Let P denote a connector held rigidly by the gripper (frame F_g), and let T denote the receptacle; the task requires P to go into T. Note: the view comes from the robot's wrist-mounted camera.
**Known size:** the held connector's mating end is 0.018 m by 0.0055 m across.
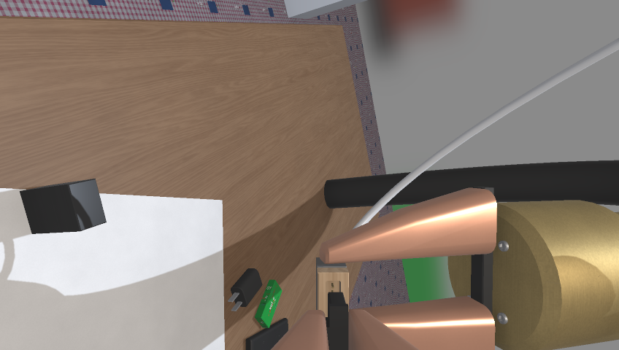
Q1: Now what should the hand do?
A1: It's lined up and straight, so guide it straight in.
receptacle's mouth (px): [333, 304]
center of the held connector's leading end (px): [335, 316]
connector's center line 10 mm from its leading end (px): [337, 329]
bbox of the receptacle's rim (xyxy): [325, 280, 340, 327]
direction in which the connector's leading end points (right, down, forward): [0.00, -0.03, 1.00]
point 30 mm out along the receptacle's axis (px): [340, 344]
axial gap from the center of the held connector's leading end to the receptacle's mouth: 11 mm
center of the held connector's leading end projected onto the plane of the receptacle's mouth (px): [333, 303]
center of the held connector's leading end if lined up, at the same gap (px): [335, 316]
